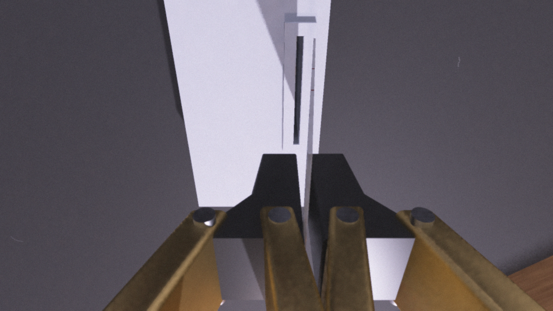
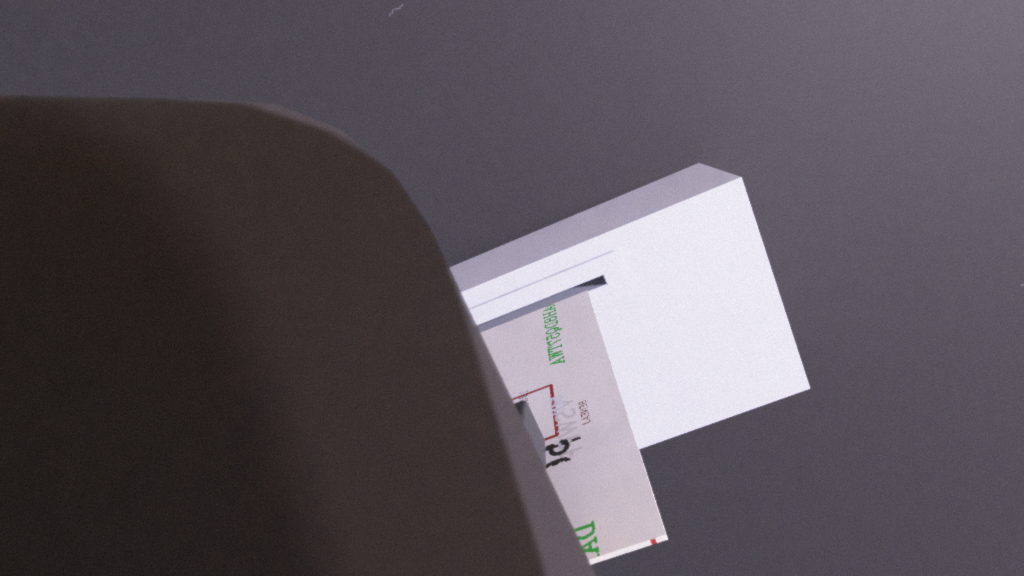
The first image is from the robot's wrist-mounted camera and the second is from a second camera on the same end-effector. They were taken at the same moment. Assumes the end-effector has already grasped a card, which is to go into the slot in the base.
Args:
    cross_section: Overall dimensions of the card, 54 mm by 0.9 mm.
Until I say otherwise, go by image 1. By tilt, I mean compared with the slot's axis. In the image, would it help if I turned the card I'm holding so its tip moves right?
No

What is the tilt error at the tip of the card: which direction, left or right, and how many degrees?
Right, 6°

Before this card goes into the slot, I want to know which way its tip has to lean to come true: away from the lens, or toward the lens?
Toward the lens

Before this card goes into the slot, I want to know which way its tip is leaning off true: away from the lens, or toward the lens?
Away from the lens

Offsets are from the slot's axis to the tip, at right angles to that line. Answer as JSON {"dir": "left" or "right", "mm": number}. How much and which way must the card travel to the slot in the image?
{"dir": "left", "mm": 5.2}

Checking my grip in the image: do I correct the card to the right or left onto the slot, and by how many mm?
Left, 5.2 mm

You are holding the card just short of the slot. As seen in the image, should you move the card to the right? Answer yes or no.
No

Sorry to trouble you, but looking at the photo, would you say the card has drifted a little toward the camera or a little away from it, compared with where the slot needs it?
toward

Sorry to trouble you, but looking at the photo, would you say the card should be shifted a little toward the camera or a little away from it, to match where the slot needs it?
away
